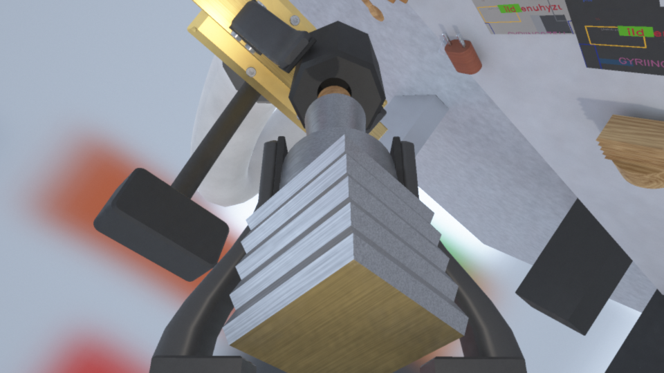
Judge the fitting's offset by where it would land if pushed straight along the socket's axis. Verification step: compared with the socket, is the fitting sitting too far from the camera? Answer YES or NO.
NO
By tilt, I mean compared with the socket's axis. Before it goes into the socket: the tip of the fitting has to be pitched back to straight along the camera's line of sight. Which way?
Away from the lens
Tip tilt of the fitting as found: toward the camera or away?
As found, the tip is tilted 2° toward the camera.
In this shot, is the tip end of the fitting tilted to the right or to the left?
It's tilted to the left.
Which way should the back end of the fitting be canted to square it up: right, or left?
It should be canted left.
